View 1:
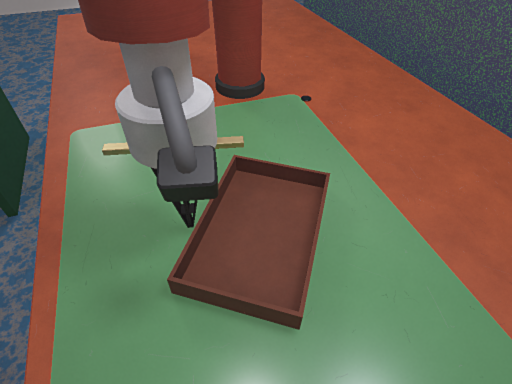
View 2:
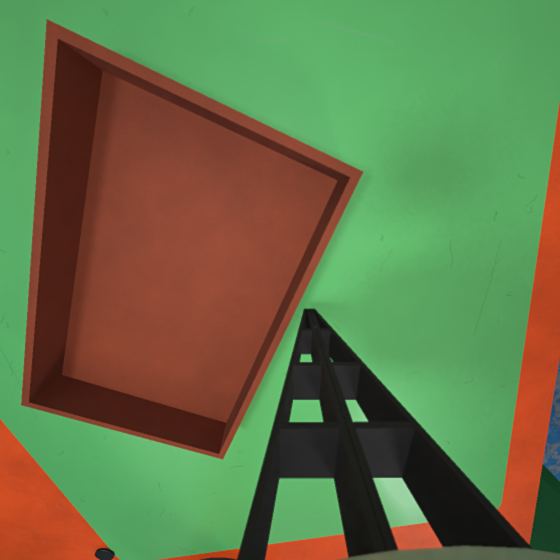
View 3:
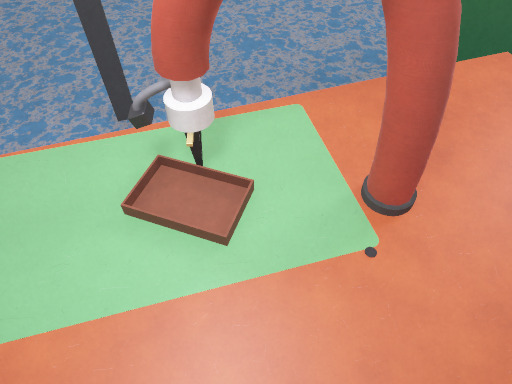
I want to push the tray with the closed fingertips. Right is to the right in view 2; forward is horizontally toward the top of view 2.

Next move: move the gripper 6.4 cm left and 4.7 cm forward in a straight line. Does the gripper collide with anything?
Yes
